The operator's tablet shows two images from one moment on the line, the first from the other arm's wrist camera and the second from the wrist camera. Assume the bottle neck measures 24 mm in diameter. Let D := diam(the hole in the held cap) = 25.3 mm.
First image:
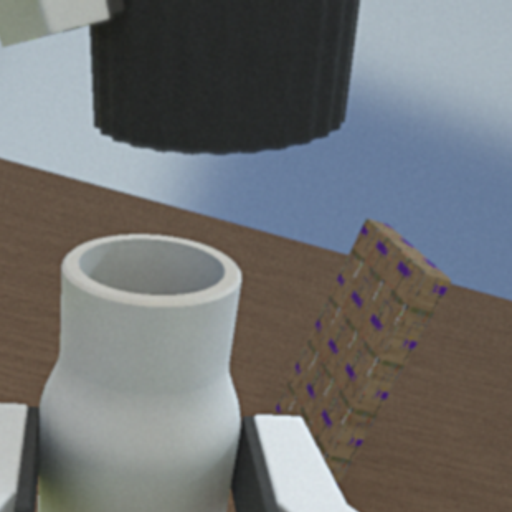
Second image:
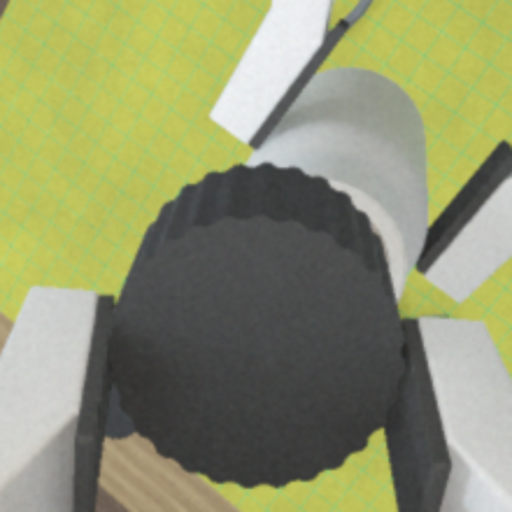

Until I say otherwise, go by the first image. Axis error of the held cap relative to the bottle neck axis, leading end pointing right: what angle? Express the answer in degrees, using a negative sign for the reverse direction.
4.6
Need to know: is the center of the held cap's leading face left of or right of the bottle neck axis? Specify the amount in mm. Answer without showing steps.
Right, 6.3 mm
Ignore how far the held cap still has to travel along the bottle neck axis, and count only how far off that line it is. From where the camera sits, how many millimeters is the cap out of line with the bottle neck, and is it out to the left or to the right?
6.3 mm, to the right
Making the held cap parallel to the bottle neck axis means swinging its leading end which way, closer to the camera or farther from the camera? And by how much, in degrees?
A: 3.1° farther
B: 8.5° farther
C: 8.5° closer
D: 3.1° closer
D
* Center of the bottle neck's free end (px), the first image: [151, 265]
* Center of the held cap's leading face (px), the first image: [216, 116]
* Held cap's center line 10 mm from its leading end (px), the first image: [219, 26]
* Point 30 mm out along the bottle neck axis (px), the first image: [172, 20]
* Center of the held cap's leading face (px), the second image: [260, 286]
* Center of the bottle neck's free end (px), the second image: [315, 266]
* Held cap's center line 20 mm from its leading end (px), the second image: [254, 356]
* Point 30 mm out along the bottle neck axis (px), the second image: [292, 354]
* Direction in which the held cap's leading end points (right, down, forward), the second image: [0.09, -0.33, 0.94]
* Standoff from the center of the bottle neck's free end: 19.7 mm
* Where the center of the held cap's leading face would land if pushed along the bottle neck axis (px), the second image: [279, 236]
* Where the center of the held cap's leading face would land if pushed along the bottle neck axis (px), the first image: [198, 268]
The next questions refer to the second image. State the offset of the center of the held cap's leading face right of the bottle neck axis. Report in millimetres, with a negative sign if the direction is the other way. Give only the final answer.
-5.7
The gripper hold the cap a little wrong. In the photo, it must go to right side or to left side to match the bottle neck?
Right side
